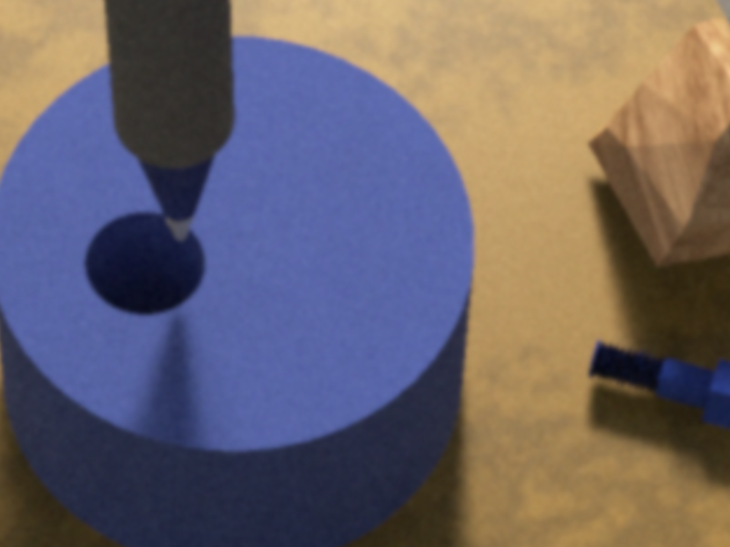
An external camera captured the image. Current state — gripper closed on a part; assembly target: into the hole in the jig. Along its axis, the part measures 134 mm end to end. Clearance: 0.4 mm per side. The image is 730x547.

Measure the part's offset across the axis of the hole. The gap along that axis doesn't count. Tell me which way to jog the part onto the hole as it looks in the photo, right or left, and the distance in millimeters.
Left, 5.1 millimeters
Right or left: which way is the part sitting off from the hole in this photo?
right
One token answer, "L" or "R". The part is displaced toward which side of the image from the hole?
R
